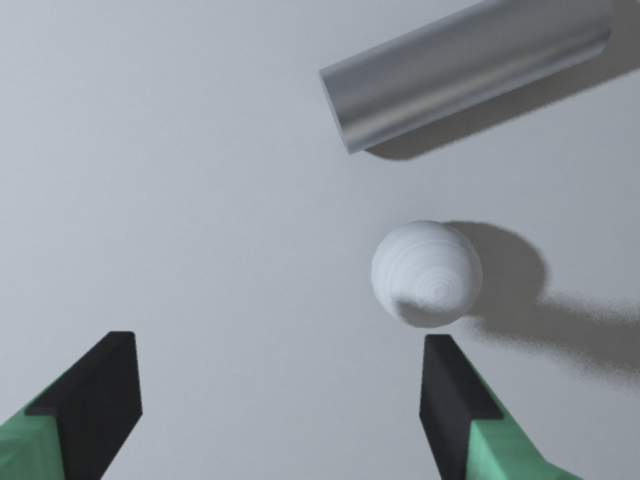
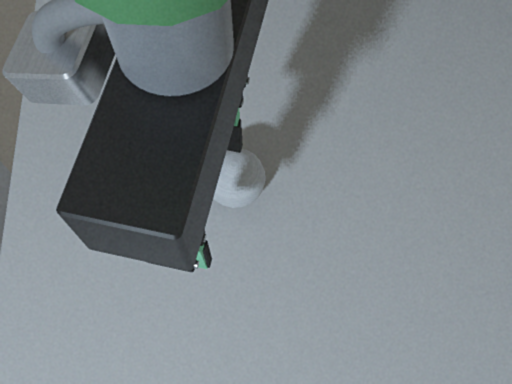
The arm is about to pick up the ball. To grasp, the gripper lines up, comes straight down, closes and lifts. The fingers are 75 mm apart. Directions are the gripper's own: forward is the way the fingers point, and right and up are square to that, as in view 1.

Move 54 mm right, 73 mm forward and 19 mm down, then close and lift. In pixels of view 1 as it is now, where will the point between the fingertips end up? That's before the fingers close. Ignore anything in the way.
[417, 326]

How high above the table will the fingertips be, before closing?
40 mm

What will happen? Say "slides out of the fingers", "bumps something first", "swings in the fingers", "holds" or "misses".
slides out of the fingers

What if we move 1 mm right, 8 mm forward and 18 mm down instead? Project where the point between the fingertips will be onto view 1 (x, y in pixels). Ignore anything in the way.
[288, 415]
